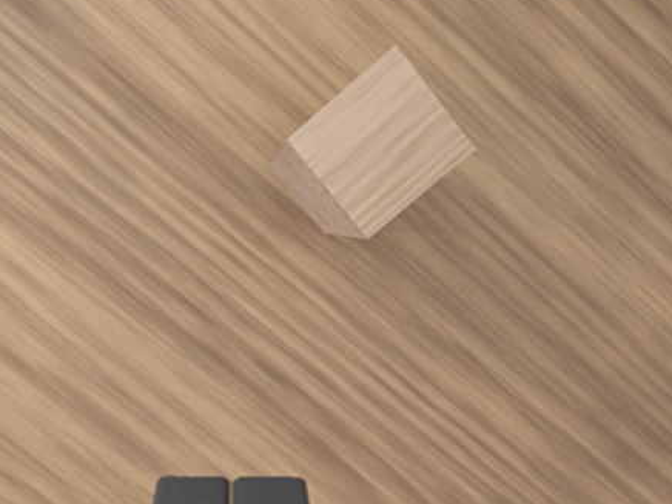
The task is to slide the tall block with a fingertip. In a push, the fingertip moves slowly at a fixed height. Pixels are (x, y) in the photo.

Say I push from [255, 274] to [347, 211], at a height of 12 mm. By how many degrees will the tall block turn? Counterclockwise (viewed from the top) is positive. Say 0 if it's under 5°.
37
